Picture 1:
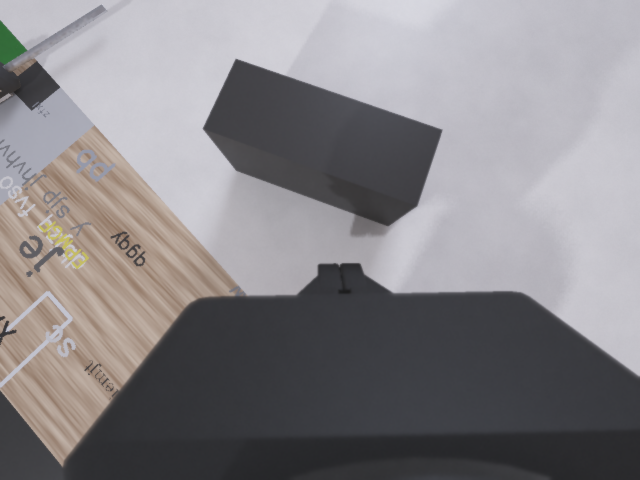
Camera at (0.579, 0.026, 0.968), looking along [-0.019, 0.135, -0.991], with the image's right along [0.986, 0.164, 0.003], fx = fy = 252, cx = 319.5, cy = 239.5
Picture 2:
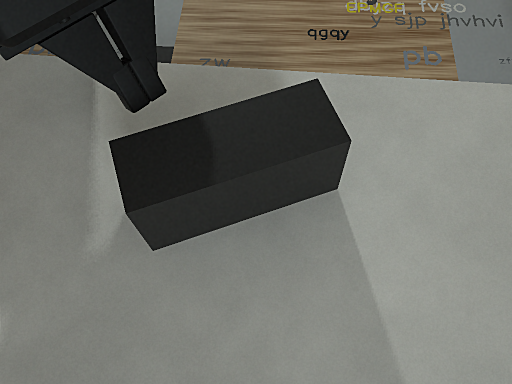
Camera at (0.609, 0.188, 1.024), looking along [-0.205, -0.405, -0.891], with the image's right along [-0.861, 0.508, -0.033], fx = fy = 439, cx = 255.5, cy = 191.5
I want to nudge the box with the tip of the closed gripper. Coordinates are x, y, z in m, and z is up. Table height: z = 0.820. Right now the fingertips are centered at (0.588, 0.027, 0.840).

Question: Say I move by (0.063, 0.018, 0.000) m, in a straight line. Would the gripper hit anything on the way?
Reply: No.

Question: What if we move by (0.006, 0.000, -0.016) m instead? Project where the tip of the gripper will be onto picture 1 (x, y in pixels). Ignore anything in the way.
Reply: (347, 276)
